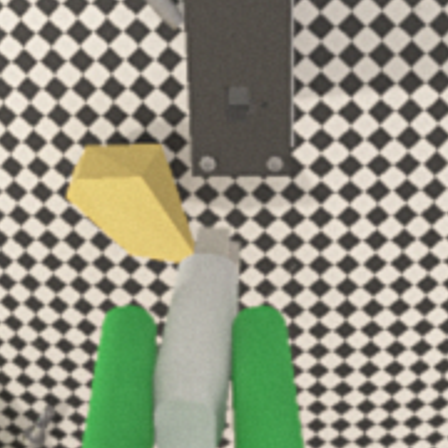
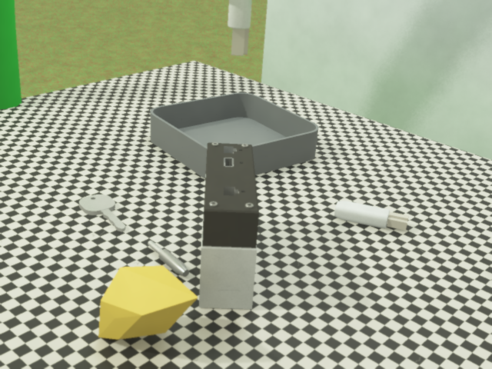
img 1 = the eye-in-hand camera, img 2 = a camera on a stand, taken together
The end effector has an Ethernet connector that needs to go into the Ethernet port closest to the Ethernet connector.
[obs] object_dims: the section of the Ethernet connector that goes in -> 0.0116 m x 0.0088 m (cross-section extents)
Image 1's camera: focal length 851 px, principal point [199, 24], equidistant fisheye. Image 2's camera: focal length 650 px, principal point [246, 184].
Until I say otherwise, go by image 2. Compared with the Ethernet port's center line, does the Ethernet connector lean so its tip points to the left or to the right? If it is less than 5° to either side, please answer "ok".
ok

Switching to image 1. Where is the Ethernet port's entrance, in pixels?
[236, 105]

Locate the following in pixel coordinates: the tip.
[214, 250]

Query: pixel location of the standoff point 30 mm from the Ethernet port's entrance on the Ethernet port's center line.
[230, 145]

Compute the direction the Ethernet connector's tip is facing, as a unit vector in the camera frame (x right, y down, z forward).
[0.10, -0.28, 0.96]

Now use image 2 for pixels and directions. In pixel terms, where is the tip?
[237, 52]

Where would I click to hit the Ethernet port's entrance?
[229, 190]

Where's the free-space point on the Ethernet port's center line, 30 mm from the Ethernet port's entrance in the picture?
[231, 145]

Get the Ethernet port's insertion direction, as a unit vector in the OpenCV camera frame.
[-0.06, 0.89, 0.44]

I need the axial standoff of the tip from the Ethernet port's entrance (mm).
85.0 mm

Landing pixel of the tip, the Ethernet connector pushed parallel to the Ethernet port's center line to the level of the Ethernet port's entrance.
[229, 190]

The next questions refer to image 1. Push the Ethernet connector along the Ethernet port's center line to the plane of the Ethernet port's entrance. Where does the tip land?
[236, 105]
